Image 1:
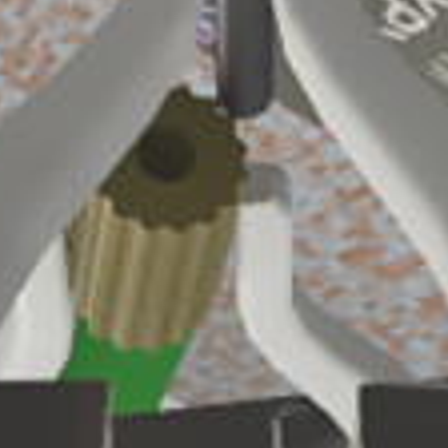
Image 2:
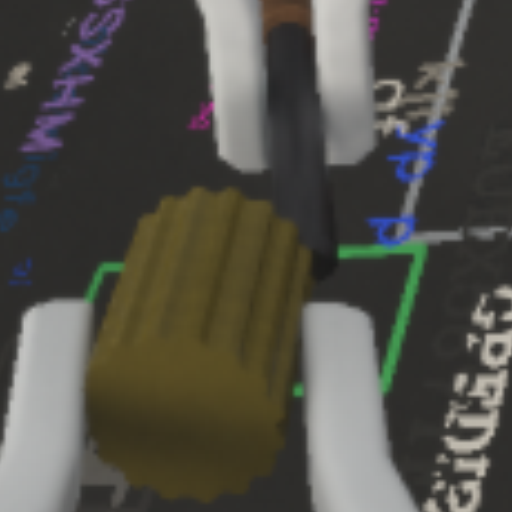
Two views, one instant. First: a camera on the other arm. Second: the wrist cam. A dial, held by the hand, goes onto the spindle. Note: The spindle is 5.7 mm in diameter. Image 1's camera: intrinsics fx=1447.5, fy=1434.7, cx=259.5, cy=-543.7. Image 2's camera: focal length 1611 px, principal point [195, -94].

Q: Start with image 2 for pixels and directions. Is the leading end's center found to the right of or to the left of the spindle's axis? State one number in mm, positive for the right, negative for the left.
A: -7.8
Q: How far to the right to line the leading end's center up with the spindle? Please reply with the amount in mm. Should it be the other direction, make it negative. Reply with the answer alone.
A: 7.8
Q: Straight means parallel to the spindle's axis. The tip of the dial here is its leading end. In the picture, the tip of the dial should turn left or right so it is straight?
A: left
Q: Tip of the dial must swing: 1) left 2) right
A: 1
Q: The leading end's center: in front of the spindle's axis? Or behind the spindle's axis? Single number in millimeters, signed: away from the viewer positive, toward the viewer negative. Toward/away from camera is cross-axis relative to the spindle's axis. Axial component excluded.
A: -3.1
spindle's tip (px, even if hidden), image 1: [244, 101]
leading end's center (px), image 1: [166, 154]
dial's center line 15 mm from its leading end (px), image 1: [148, 244]
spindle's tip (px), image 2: [308, 265]
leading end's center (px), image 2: [221, 264]
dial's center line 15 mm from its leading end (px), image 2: [191, 377]
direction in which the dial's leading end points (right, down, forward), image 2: [0.17, -0.41, 0.90]
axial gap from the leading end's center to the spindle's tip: 3.5 mm
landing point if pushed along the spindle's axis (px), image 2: [221, 241]
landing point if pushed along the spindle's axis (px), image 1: [165, 132]
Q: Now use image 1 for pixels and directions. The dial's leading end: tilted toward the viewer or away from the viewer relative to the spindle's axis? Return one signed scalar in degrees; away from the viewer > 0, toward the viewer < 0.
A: 0
